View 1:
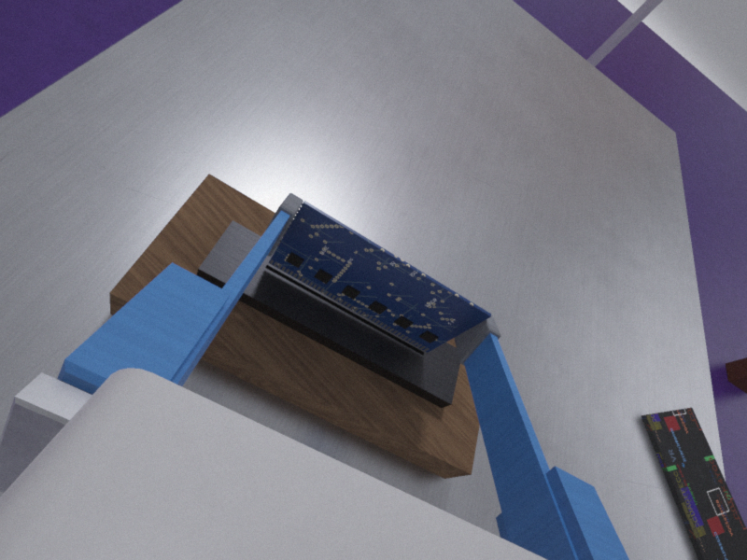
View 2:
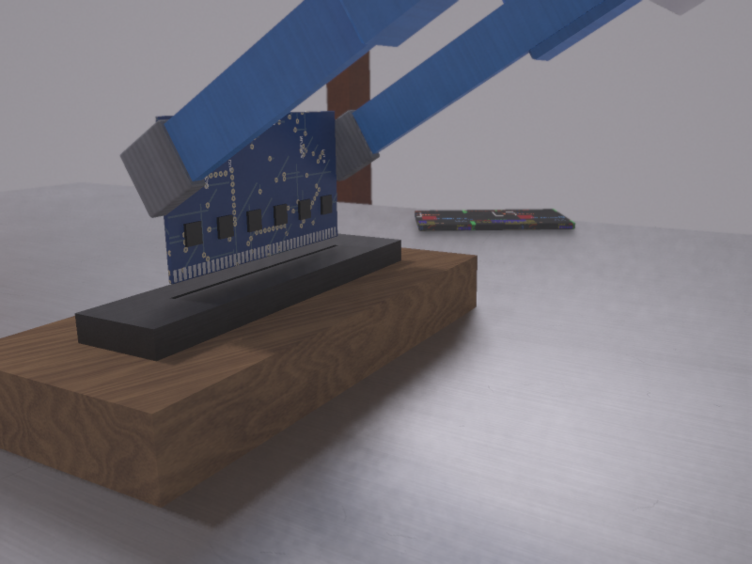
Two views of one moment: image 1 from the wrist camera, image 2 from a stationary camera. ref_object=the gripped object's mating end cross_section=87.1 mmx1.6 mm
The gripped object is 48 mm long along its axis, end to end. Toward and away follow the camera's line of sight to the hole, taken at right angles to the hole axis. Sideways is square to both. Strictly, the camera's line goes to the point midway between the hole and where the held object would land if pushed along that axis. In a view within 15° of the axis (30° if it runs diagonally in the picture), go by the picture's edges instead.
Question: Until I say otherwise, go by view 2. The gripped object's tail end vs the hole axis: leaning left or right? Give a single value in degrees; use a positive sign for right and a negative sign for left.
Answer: 0.1
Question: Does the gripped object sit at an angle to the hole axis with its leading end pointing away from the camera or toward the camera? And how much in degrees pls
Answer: Toward, 0.5°
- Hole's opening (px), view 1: (348, 311)
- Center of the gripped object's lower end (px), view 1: (351, 308)
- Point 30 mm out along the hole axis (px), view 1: (376, 285)
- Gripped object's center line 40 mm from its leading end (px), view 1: (393, 270)
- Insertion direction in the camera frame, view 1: [-0.44, 0.43, 0.78]
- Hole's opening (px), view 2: (266, 268)
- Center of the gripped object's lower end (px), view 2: (265, 256)
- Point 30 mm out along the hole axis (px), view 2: (261, 179)
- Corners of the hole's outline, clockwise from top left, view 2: (174, 296), (332, 245), (336, 246), (178, 297)
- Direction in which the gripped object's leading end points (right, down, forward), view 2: [0.01, 0.97, 0.24]
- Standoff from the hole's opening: 3.9 mm
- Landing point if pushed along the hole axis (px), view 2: (266, 267)
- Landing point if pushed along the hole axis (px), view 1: (348, 311)
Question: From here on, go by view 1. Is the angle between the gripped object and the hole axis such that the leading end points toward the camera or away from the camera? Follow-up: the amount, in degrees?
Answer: Toward, 0.4°
